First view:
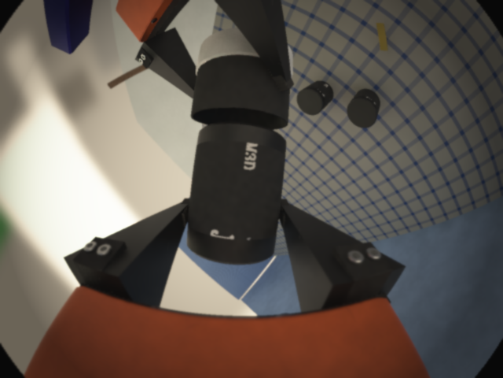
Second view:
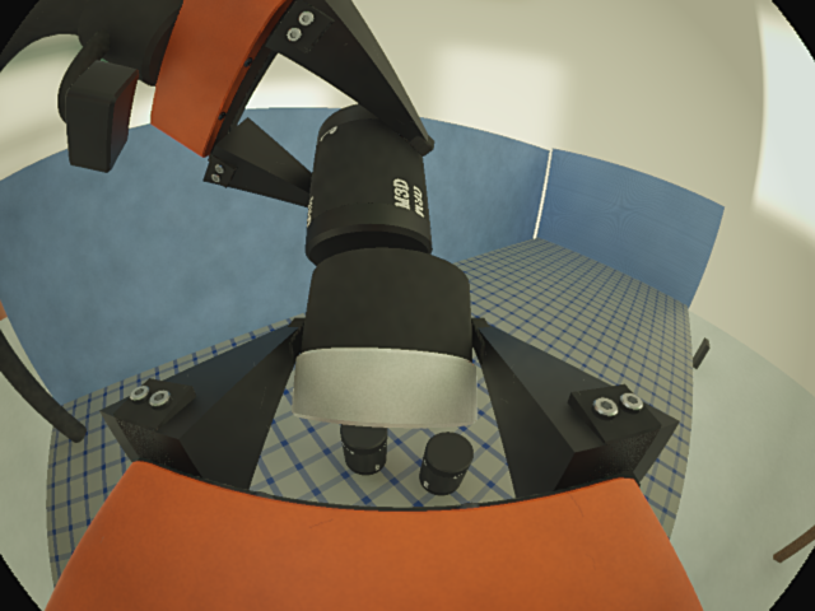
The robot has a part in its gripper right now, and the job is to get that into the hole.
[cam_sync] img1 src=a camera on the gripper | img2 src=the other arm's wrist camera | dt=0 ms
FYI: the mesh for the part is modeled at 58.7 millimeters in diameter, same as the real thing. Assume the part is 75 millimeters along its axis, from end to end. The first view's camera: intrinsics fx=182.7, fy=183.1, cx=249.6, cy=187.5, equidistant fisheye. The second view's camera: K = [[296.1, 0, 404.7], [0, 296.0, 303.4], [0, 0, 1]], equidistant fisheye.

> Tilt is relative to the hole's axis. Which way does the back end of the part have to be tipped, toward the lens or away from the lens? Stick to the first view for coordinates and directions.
Away from the lens

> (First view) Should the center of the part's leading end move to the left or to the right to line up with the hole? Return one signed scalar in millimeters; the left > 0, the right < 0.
3.5

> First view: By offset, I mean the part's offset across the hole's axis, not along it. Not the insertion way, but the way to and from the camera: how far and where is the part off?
10.6 mm too close to the camera

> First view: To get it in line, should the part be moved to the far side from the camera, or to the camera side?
To the far side from the camera, 10.6 mm.

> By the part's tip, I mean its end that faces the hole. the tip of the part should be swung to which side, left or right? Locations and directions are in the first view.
left

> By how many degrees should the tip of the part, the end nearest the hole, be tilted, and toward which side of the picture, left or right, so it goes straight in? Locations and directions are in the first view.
2° to the left
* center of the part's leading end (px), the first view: (242, 136)
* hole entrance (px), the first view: (239, 121)
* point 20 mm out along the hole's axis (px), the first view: (236, 148)
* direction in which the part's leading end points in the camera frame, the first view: [0.11, -0.99, 0.02]
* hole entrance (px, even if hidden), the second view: (390, 288)
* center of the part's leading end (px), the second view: (368, 258)
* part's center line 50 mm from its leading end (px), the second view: (368, 171)
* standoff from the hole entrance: 12.9 mm
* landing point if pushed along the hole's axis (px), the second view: (366, 283)
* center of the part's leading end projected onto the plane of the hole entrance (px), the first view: (244, 118)
